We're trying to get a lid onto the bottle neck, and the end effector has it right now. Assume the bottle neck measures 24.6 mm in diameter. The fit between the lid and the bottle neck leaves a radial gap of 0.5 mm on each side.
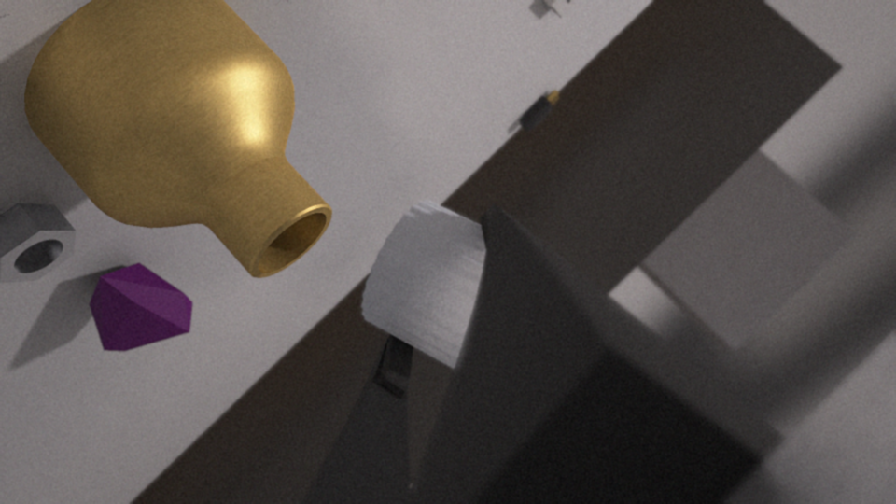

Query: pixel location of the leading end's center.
(399, 261)

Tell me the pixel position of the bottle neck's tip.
(293, 243)

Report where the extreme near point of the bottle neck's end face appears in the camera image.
(278, 231)

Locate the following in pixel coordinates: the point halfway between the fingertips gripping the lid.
(446, 281)

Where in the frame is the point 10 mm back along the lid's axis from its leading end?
(438, 281)

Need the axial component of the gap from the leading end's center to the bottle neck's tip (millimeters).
22.5

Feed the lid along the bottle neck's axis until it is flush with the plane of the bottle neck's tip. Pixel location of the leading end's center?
(333, 190)

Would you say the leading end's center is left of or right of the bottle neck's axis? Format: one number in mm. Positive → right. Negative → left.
14.9

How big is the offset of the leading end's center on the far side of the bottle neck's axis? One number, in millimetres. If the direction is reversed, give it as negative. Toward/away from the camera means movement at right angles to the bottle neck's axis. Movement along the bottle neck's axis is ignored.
-8.4

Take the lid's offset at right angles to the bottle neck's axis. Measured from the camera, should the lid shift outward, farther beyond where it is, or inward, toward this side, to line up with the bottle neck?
Outward

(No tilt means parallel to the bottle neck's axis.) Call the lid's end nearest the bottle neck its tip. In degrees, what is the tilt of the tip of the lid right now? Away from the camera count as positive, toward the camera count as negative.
+7.0°

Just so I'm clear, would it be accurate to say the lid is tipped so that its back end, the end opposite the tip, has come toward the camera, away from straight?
Yes

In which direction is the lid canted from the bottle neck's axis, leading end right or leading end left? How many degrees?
18.0° left

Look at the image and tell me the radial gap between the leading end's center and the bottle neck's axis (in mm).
17.1
